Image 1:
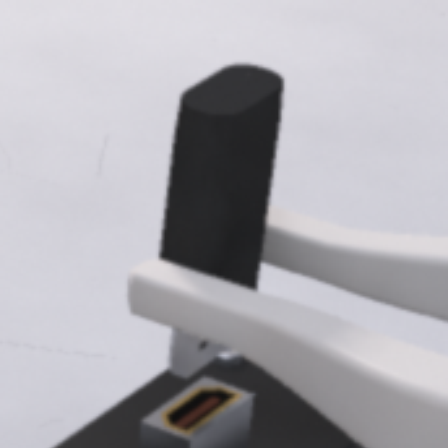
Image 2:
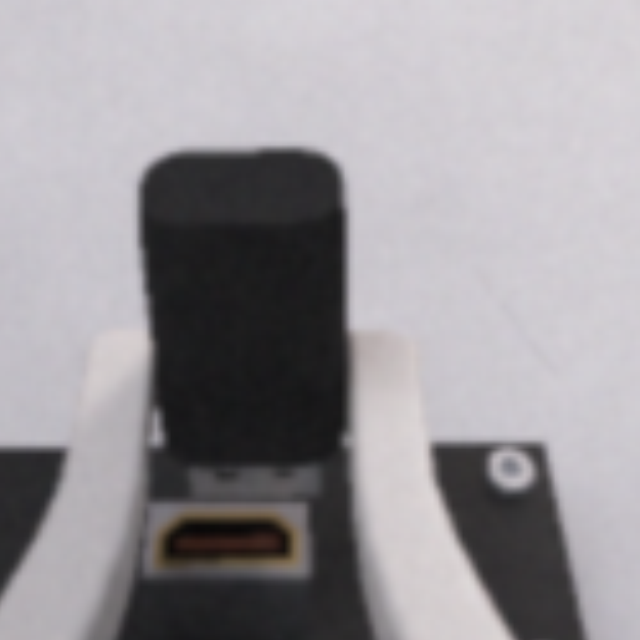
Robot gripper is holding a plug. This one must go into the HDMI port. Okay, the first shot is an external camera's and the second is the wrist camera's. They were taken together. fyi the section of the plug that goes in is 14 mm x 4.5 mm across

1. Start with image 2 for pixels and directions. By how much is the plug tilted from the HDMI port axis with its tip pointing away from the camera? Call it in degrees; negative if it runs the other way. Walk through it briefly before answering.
If it were straight, the plug would be seen about 35° from end-on
It's seen about 33° from end-on
Its tail end leans 35 - 33 = 2° nearer to the camera, so its tip points further from the camera
Answer: 2
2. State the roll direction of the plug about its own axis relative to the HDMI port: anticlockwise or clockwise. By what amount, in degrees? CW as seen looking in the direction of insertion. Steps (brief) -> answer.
Across its tip, its midline runs from (193, 480) to (320, 477)
Matched to the HDMI port, that would run from (193, 480) to (320, 477)
So it's rolled about 0°
Answer: 0°
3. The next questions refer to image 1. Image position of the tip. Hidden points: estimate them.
(197, 356)
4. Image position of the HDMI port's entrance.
(197, 407)
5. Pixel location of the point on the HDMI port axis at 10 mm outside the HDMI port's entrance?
(204, 349)
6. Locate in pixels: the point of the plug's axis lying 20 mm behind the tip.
(213, 239)
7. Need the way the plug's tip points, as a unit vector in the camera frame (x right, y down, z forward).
[-0.04, 0.88, 0.48]
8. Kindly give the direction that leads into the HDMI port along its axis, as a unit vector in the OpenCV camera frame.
[-0.02, 0.89, 0.45]
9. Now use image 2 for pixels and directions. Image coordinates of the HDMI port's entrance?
(227, 538)
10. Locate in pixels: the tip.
(257, 479)
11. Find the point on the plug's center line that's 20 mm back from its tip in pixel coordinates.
(250, 359)
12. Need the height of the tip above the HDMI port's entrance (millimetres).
6.3
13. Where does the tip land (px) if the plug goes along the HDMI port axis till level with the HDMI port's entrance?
(257, 515)
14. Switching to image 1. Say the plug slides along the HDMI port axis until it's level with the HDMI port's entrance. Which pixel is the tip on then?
(193, 393)
